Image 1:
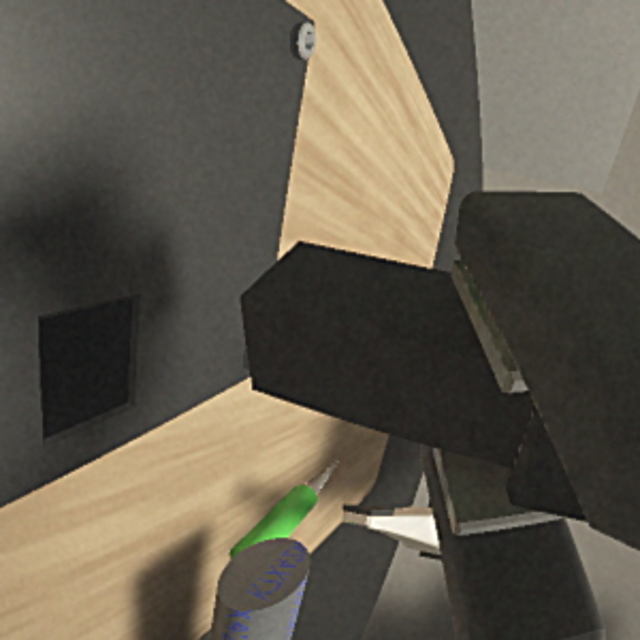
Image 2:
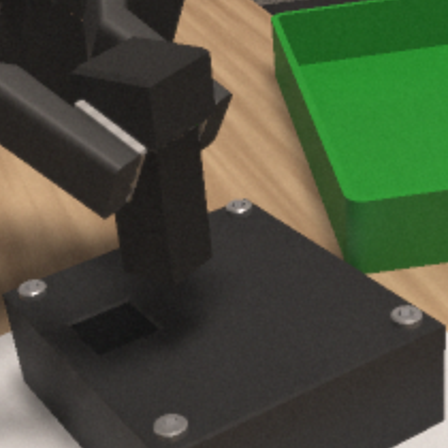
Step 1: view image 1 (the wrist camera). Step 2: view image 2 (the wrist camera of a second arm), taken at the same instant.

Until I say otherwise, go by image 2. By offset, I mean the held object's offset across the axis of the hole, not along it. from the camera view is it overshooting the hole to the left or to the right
to the right
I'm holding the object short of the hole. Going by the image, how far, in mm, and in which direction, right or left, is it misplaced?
13.1 mm, right
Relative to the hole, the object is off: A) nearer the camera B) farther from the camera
A
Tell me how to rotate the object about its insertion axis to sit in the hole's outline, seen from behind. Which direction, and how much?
Clockwise, 22 degrees
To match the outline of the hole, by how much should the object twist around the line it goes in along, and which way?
Clockwise, 22°.
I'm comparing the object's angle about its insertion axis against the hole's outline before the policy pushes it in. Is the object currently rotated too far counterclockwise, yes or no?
Yes.
